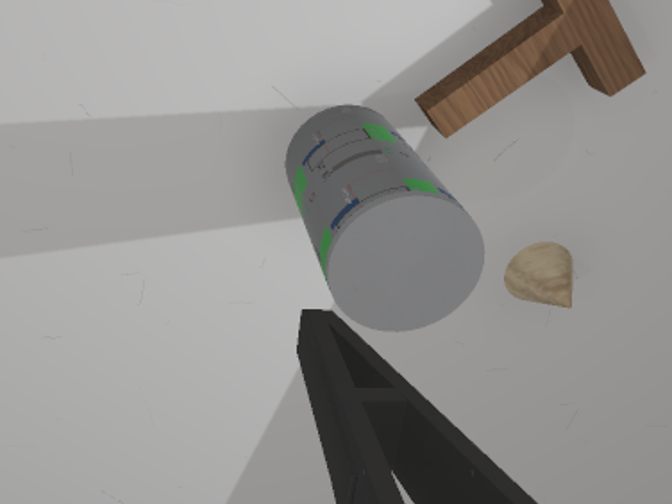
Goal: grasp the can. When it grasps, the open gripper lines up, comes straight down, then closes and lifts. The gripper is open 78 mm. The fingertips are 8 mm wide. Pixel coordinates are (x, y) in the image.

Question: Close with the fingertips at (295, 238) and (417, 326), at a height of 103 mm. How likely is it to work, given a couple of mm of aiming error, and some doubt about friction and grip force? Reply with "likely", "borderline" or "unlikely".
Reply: borderline
